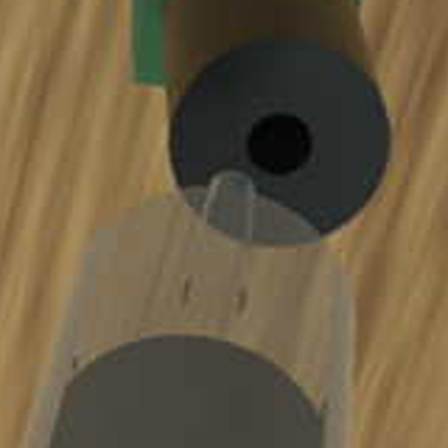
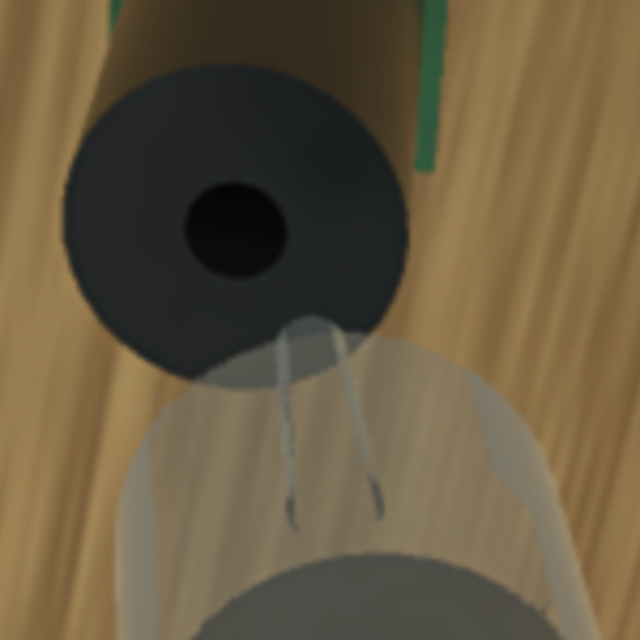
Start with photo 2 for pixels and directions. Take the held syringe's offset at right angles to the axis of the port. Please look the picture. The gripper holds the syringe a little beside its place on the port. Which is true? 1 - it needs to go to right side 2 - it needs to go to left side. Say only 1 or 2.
2

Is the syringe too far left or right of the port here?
right

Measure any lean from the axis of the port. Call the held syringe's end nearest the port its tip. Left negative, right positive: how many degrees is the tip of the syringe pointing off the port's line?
-6°

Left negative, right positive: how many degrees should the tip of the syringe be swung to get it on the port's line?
6°

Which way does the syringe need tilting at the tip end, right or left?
Right

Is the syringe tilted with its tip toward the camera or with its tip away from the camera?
It's tilted 2° with its tip away from the camera.

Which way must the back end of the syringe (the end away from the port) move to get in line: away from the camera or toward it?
Away from the camera
